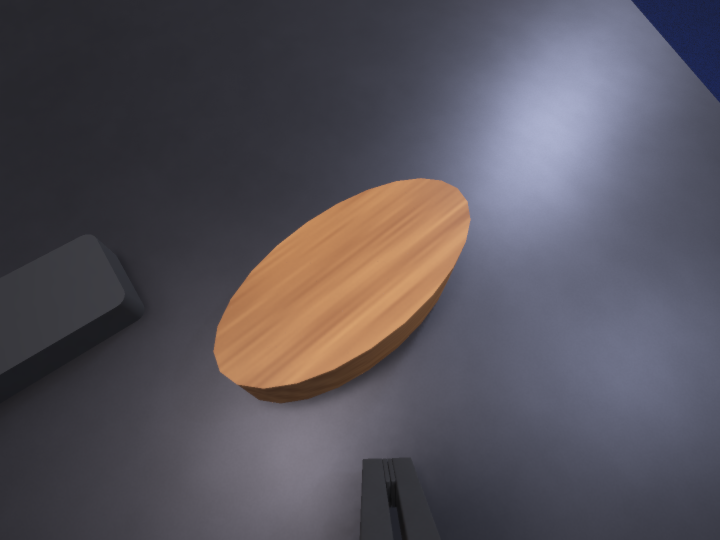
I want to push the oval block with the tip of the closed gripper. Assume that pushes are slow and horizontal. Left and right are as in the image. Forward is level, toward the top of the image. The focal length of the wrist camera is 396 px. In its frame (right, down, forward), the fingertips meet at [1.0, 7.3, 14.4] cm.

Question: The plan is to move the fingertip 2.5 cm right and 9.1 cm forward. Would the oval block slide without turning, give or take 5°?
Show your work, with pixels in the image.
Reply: The push goes from [387, 470] to [434, 253].
In the image, it goes mostly up.
The center of mass is at [353, 286].
The push's line passes right of the center of mass.
Pushing up, right of the center of mass, turns it counterclockwise.
Answer: No
